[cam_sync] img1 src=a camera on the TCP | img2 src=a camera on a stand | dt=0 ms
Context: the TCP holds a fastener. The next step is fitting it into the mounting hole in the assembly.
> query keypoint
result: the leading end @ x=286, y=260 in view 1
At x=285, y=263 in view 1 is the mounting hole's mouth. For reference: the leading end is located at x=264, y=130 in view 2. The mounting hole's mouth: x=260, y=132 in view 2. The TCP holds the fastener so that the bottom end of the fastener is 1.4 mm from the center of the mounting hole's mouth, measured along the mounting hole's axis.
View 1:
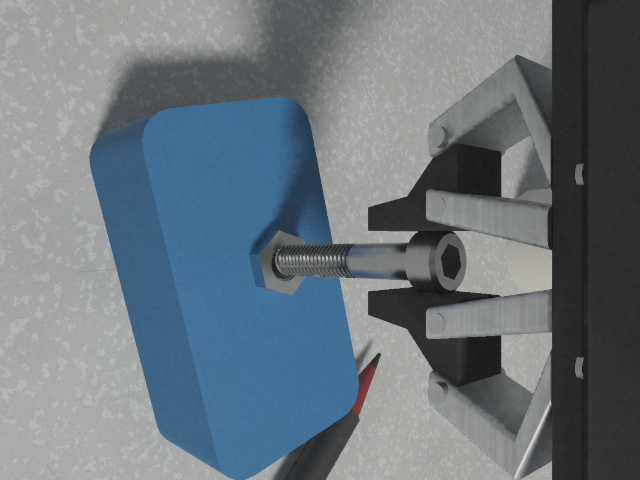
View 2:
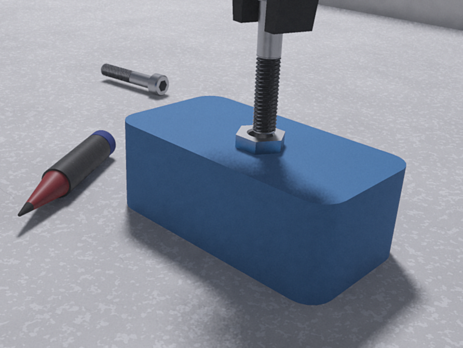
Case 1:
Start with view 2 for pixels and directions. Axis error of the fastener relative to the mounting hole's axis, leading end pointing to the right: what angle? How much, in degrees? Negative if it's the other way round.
0.9

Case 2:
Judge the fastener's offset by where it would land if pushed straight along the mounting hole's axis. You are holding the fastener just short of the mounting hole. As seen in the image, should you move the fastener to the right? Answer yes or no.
No

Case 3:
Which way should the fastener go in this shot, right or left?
It should go left.

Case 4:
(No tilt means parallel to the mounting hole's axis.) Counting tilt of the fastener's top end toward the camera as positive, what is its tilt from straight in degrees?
2.2°

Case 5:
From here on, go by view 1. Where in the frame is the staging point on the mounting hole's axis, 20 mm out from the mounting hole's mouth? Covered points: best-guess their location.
x=327, y=265

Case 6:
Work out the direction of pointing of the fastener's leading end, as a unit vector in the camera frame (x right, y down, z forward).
[-0.69, 0.02, 0.72]

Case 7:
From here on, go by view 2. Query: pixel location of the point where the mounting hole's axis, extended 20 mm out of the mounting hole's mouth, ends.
x=264, y=85

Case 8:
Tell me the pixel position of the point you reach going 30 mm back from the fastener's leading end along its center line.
x=268, y=58

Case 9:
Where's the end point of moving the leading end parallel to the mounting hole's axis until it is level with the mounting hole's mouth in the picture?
x=263, y=133

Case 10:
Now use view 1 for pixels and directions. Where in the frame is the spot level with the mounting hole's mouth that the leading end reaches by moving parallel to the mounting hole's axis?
x=283, y=259

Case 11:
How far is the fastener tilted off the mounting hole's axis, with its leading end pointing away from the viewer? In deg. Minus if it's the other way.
-1.9

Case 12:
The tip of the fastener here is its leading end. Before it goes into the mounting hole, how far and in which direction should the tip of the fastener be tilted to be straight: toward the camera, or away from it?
1.9° away from the camera
